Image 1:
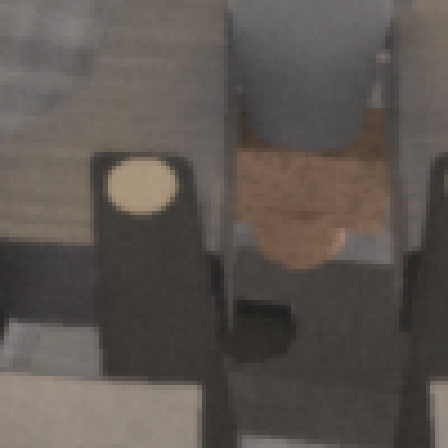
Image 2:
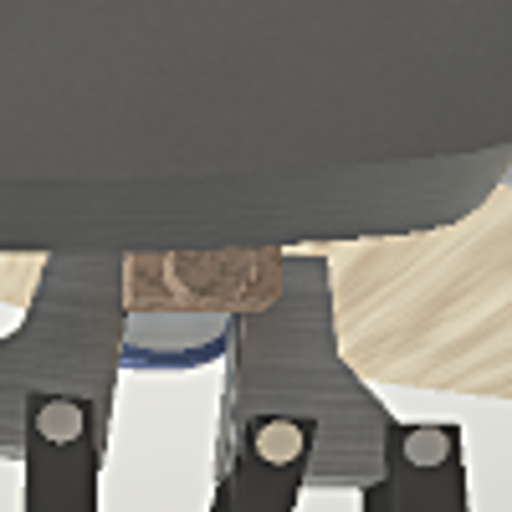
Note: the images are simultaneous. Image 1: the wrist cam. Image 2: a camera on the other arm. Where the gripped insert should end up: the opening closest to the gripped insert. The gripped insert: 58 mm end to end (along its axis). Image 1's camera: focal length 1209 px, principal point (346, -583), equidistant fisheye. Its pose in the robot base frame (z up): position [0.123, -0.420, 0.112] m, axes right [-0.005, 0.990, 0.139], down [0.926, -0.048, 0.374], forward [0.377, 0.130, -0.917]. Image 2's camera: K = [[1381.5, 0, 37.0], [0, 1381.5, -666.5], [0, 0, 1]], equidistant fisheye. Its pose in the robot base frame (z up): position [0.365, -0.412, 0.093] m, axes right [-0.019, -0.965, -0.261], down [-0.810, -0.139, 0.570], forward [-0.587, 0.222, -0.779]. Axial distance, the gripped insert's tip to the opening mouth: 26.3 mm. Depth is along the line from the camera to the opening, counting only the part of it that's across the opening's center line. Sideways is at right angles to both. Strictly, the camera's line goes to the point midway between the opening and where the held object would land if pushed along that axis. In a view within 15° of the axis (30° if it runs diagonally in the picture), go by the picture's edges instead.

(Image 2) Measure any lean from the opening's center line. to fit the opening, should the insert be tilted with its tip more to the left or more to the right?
left

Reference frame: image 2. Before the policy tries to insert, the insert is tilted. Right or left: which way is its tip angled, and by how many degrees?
Right, 4 degrees

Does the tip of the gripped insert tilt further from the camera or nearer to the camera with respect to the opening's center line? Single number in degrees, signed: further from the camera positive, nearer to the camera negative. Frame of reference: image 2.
-8

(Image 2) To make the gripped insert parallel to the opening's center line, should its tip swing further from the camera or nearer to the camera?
Further

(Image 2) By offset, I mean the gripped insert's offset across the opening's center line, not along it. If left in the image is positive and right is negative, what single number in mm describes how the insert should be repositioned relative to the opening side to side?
-5.2 mm

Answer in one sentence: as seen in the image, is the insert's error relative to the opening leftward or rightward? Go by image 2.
Its error is leftward.
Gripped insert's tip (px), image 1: (299, 234)
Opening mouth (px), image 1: (252, 322)
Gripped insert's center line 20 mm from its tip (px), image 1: (305, 105)
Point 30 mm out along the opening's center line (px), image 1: (237, 212)
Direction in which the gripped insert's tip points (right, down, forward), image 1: [-0.05, 0.95, 0.29]
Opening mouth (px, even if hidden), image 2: (315, 152)
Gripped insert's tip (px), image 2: (213, 258)
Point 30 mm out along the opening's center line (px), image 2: (266, 270)
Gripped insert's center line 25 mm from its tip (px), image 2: (185, 297)
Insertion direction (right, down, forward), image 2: [0.00, -0.85, -0.53]
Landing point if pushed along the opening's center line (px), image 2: (246, 153)
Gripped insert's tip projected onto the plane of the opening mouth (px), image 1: (302, 326)

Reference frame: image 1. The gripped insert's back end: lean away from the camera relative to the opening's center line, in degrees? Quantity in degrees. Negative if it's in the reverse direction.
9

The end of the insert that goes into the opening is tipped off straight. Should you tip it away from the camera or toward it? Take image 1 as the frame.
away
